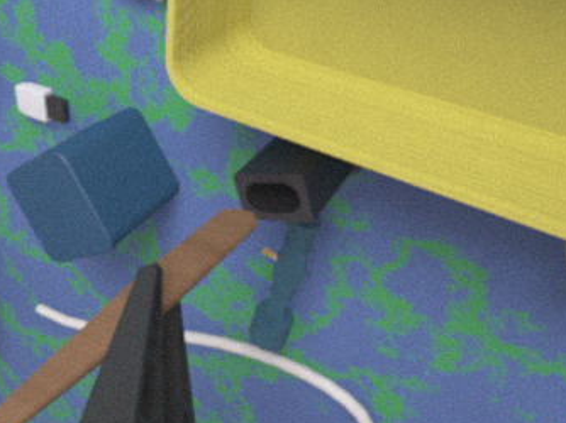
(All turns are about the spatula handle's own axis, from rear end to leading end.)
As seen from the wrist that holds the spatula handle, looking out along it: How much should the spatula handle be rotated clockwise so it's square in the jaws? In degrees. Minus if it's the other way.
-13.5
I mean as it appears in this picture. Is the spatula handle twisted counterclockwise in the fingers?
no
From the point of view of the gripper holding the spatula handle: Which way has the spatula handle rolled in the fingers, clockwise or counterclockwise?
clockwise
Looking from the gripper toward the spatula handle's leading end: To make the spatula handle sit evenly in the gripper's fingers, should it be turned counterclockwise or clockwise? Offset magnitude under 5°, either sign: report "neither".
counterclockwise
